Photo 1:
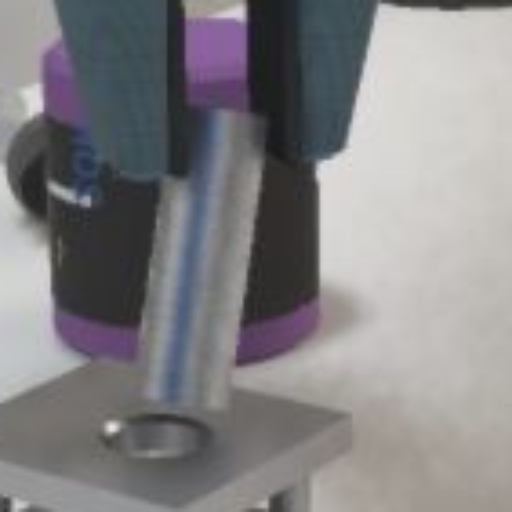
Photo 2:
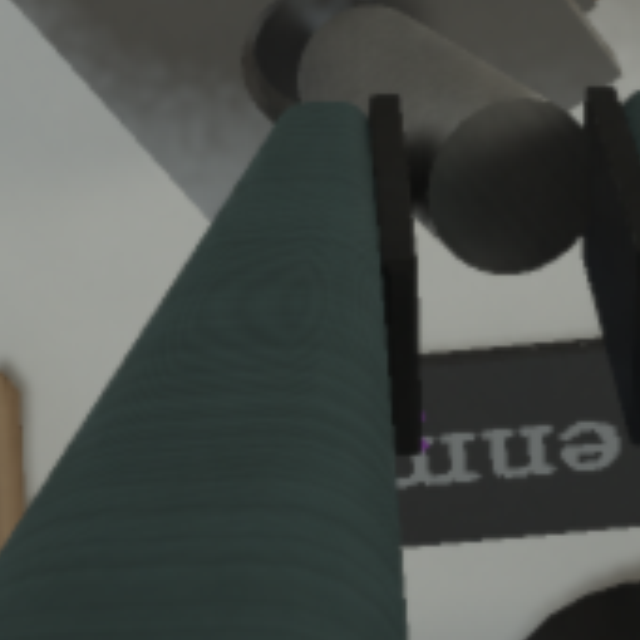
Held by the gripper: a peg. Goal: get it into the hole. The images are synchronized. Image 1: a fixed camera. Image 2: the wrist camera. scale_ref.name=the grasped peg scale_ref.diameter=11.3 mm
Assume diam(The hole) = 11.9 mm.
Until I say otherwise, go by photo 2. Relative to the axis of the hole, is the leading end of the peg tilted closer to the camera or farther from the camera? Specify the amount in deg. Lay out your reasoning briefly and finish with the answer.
Leading end at (368, 76)
30 mm back along its center line: (493, 170)
If it were straight, that would be at (381, 264)
The difference has a component of 77.3 px closer to the camera
At about 13.79 px/mm, that's 77.3 / 13.79 = 5.6 mm
Its rear end leans asin(5.6 / 30) = 11° that way, so its leading end points farther from the camera
Answer: Farther, 11°
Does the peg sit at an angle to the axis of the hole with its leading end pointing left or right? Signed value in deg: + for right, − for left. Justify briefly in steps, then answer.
Leading end at (368, 76)
30 mm back along its center line: (493, 170)
If it were straight, that would be at (381, 264)
The difference has a component of 115.0 px right
At about 15.6 px/mm, that's 115.0 / 15.6 = 7.4 mm
Its rear end leans asin(7.4 / 30) = 14° that way, so its leading end points left
Answer: -14
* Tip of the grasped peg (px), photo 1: (179, 400)
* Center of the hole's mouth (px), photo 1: (155, 434)
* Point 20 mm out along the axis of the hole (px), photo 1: (149, 271)
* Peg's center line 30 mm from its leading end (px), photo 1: (216, 147)
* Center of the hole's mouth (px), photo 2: (326, 63)
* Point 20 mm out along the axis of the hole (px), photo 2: (329, 176)
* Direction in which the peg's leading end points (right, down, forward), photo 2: [-0.27, -0.23, 0.93]
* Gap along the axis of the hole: 3.7 mm
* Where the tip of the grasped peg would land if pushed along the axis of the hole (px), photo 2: (366, 58)
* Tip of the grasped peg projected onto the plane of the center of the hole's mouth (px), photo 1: (180, 430)
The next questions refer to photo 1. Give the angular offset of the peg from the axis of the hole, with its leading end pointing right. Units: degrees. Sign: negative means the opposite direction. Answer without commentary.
-10
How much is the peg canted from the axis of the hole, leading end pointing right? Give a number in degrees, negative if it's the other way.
-10
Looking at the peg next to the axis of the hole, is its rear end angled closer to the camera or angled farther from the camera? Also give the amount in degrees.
Farther, 15°
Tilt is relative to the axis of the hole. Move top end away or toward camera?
toward
